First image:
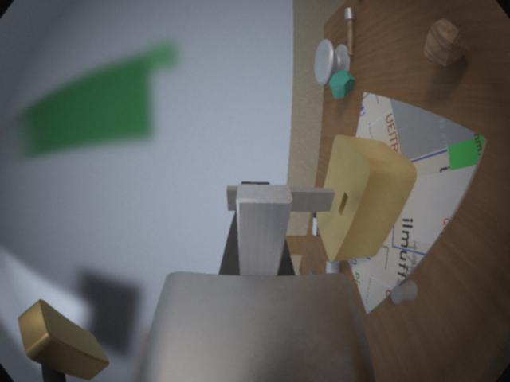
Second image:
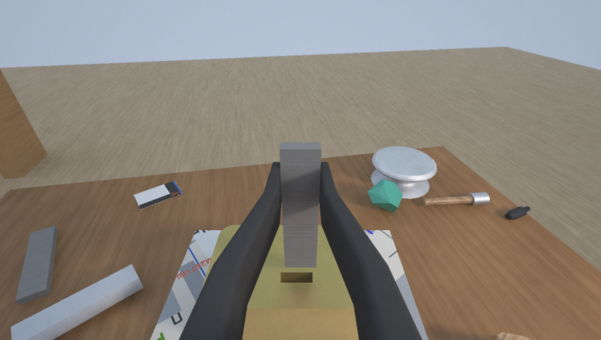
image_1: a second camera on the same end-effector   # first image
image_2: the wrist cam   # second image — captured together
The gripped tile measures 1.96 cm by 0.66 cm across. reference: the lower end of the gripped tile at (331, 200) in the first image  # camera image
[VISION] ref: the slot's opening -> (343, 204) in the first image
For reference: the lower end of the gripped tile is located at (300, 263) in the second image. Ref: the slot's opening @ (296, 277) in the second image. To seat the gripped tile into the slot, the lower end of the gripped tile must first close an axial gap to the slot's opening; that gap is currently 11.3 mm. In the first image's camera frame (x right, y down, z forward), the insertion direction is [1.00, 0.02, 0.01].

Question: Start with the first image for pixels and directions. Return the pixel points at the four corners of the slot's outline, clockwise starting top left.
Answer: (344, 191), (348, 196), (341, 216), (338, 210)

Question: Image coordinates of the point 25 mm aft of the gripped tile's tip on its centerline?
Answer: (302, 199)

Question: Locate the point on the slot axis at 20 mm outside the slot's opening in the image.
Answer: (321, 204)

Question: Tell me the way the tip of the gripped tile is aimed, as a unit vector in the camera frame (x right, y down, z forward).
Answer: [1.00, 0.02, 0.01]

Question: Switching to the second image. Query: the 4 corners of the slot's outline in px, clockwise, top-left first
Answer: (280, 272), (312, 272), (312, 282), (279, 282)

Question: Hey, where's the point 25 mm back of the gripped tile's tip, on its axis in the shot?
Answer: (300, 235)

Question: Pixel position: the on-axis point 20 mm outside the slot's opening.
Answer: (296, 256)

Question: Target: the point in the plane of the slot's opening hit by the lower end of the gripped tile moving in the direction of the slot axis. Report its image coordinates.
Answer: (300, 274)

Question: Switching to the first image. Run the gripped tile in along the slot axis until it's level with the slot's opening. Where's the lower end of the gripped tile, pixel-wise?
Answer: (343, 200)

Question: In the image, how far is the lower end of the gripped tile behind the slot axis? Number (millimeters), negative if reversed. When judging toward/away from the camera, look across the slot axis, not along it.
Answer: 0.1

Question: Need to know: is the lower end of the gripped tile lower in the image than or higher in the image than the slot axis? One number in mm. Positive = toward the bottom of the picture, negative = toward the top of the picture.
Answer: -3.4

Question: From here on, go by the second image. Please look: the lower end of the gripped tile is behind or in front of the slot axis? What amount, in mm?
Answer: 2.1 mm behind

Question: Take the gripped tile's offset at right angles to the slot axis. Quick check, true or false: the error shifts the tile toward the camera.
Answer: False
